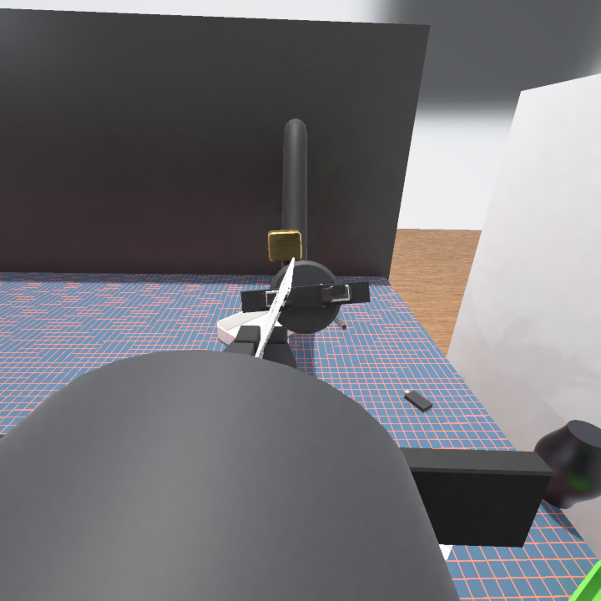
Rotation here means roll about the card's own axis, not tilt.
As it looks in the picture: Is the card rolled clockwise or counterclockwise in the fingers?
Clockwise

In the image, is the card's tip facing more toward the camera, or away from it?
Away

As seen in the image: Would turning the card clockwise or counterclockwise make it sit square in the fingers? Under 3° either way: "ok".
Counterclockwise

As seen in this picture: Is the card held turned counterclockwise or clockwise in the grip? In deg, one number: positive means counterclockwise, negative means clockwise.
-23
